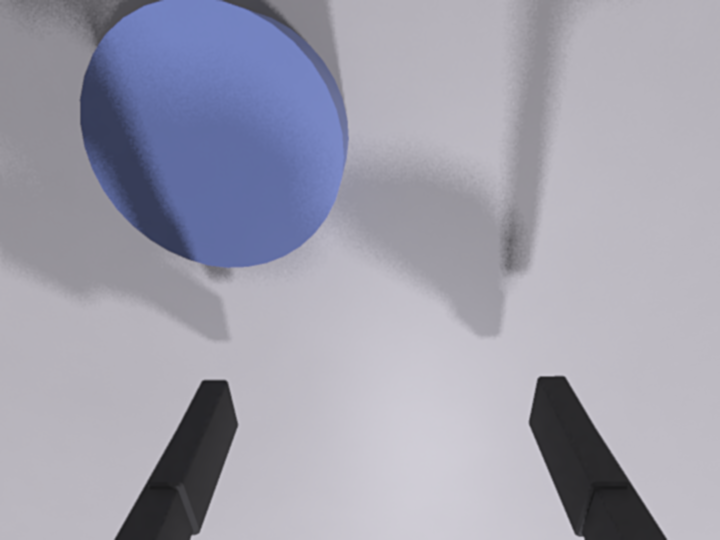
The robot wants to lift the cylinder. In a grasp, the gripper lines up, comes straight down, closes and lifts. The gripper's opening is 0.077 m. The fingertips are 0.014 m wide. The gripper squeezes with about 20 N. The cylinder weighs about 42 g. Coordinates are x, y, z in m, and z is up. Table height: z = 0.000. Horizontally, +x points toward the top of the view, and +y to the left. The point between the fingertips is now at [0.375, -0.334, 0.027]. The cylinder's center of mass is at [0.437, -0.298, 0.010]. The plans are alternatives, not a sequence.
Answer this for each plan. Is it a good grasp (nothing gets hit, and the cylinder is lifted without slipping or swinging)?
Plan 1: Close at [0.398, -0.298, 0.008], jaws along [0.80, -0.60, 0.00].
No.
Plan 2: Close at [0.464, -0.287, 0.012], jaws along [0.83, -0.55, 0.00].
No.
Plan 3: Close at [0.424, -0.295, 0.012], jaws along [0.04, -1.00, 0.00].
Yes.
